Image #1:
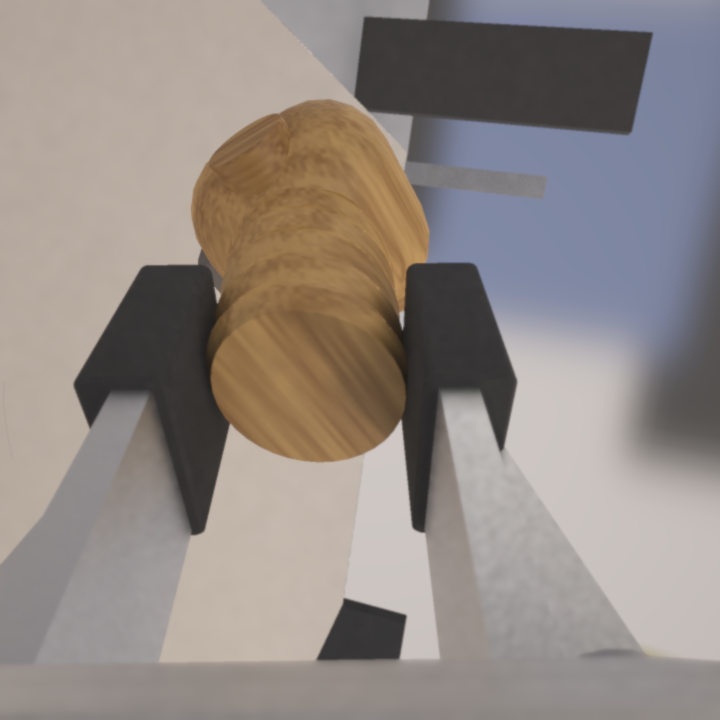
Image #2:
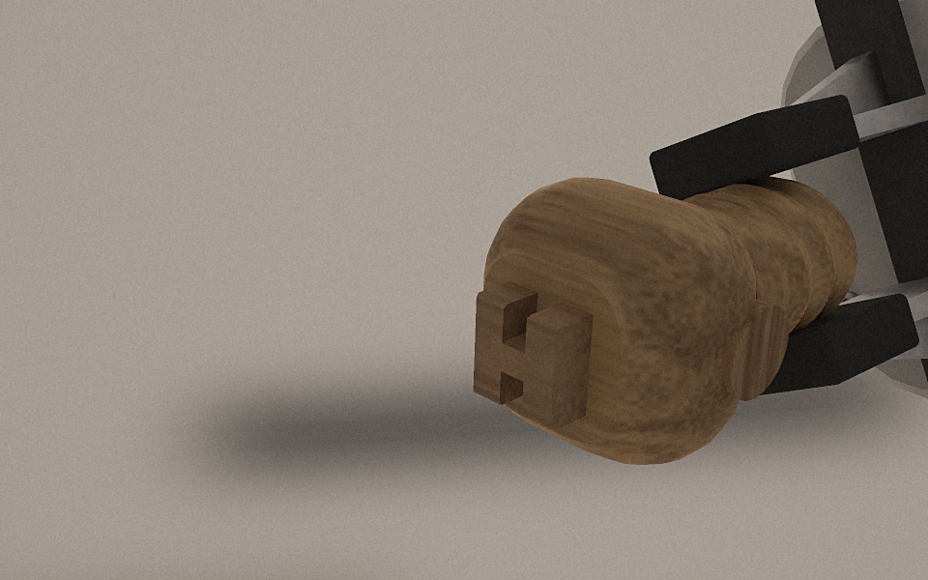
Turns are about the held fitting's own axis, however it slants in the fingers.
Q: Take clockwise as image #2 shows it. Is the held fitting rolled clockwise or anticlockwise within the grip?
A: Clockwise
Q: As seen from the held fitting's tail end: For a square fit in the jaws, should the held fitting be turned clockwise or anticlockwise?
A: Clockwise
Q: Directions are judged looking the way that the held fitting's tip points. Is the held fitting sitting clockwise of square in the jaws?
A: No
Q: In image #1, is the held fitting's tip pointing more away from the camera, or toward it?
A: Away
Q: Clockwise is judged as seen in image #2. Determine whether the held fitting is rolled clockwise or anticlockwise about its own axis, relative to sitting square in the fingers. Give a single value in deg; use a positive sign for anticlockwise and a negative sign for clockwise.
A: -29
